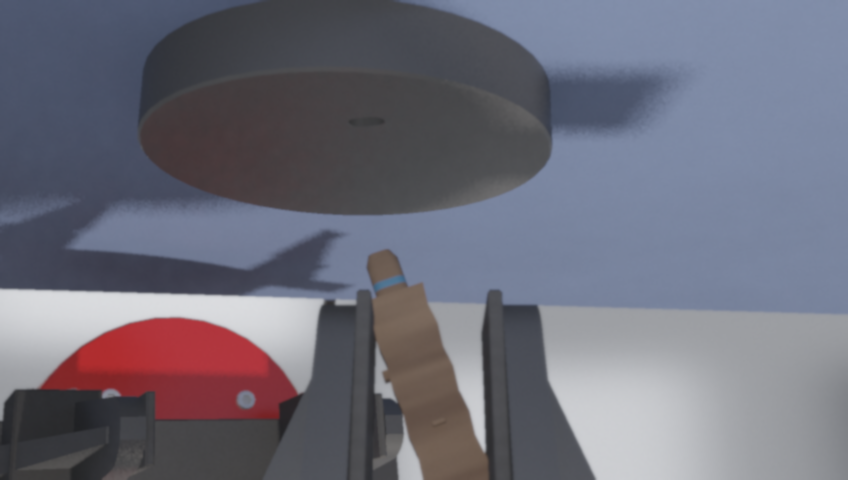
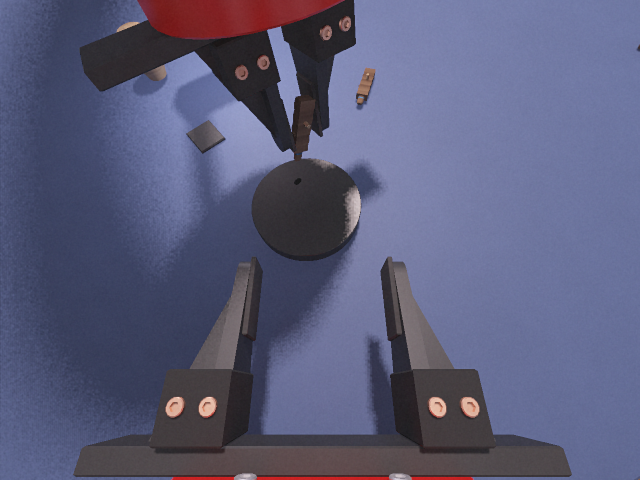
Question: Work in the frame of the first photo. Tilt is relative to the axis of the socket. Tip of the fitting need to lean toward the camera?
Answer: Yes
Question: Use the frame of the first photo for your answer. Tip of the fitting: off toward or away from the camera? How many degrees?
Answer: Away, 9°
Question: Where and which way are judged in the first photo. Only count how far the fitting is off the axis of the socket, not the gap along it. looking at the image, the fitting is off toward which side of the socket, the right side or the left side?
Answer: the right side
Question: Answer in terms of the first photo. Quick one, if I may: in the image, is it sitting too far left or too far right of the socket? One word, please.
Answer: right
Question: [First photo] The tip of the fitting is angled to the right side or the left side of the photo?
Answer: It is angled to the left side.
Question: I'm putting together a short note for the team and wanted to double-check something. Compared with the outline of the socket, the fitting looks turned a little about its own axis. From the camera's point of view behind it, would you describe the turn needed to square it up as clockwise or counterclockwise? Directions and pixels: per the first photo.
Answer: Counterclockwise
